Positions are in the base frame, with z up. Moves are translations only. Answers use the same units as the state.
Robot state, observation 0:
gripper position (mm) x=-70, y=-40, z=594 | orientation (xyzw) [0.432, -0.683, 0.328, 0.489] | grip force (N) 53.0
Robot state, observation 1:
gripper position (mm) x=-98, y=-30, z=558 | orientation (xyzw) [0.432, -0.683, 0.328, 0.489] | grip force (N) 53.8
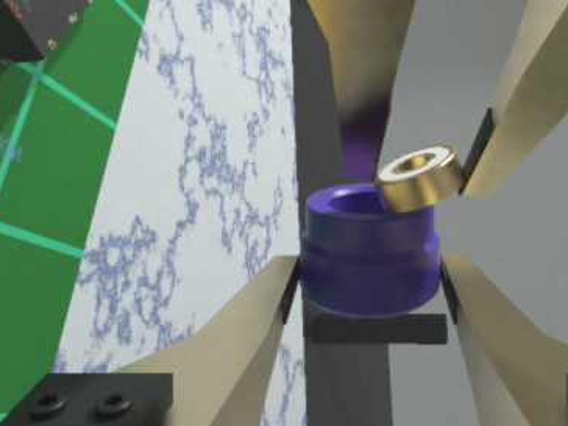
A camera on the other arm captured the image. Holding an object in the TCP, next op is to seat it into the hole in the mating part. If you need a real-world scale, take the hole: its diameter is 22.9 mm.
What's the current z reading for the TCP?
558 mm
